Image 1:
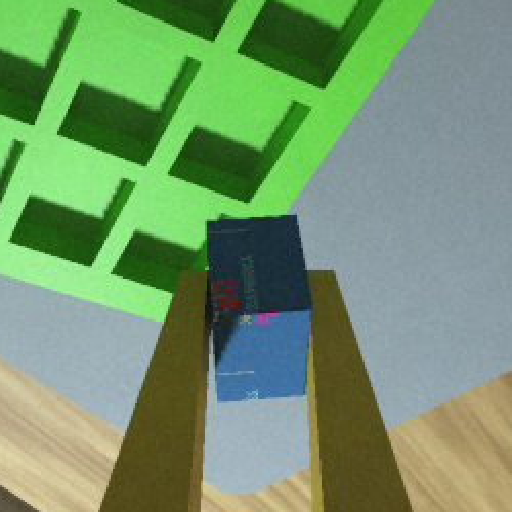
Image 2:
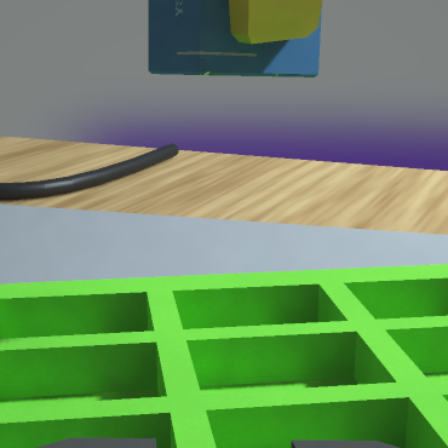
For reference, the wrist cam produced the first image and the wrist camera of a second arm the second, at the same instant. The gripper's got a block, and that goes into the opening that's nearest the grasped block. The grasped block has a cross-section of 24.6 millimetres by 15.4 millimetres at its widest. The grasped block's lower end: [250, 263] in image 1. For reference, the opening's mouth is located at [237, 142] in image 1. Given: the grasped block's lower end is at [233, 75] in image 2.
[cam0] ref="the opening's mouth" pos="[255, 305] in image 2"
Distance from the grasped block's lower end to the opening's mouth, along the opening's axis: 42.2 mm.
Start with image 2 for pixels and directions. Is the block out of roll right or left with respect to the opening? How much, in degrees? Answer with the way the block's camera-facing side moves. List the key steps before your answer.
Across its leading end, its midline runs from [175, 74] to [286, 76]
Matched to the opening, that would run from [164, 74] to [301, 77]
So it's rolled about 27° right
Final answer: right, 27°
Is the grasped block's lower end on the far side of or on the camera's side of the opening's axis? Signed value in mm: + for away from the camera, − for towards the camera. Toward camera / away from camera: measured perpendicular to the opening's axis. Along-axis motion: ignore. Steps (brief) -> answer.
Image 2: leading end at [233, 75], opening at [255, 305]
Image 1: leading end at [250, 263], opening at [237, 142]
Let g be the gap along the axis, d the offset away from image 2's camera, and s the offset to the right in image 2
s ≈ -4.5 mm
In image 2 it looks 39.0 mm out along the axis: 0.94 g + 0.35 d + 0.01 s = 39.0
In image 1 it looks 1.4 mm across the axis (right is positive): 0.78 d - 0.62 s = 1.4
Solving: g = 42.2 mm, d = -1.8 mm
Final answer: -1.8
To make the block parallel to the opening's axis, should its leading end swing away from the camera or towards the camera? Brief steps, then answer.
If it were straight, the block would be seen about 85° from end-on
It's seen about 90° from end-on
Its back end leans 90 - 85 = 5° away from the camera, so its leading end points towards the camera
Final answer: away
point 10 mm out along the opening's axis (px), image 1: [238, 171]
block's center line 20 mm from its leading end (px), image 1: [262, 355]
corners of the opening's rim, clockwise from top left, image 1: [224, 71], [312, 108], [248, 204], [166, 174]
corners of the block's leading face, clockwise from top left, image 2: [152, 73], [261, 76], [314, 77], [200, 75]
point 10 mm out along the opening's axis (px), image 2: [256, 254]
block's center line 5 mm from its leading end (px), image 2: [234, 45]
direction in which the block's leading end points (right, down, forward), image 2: [-0.02, 0.97, 0.23]
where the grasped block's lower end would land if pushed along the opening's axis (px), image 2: [232, 308]
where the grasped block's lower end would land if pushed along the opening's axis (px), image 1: [243, 124]
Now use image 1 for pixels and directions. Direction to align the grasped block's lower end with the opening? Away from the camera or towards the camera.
away
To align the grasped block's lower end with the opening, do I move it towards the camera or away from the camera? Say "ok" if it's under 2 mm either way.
away
